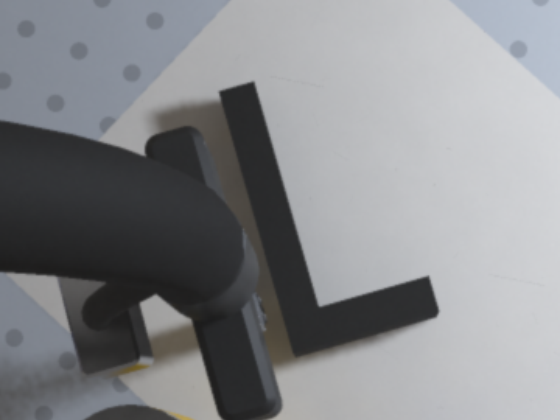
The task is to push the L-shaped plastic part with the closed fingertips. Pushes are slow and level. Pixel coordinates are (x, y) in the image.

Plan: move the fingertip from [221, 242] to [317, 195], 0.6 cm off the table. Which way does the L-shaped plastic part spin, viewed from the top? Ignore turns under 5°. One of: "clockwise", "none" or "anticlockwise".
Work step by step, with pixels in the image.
In the image, it goes mostly right.
The center of mass is at [305, 247].
The push's line passes above the center of mass.
Pushing right, above the center of mass, turns it clockwise.
Answer: clockwise
